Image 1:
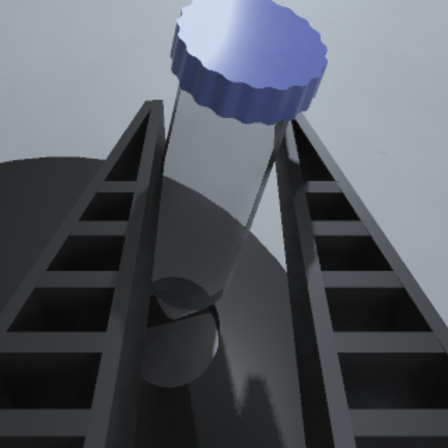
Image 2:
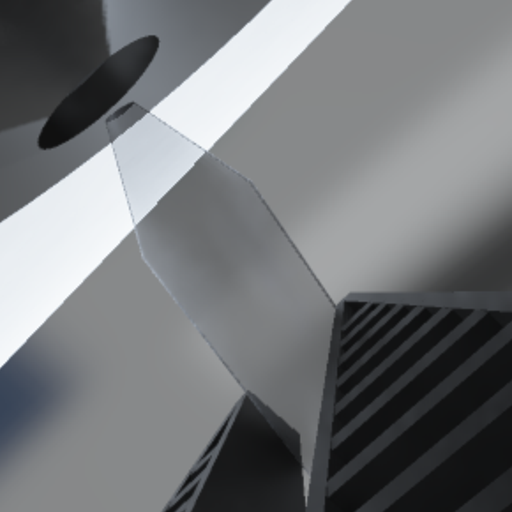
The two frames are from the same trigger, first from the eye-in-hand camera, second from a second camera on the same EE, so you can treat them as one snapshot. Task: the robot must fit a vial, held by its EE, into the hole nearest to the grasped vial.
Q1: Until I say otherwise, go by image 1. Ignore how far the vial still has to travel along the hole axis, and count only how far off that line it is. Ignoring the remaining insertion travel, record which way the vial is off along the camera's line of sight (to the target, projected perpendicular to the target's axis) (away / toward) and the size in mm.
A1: Away, 3.2 mm

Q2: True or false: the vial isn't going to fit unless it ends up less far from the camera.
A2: True

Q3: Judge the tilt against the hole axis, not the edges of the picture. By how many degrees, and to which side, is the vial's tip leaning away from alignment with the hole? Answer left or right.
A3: 7 degrees, left

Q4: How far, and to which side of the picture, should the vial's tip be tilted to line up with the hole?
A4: 7° to the right
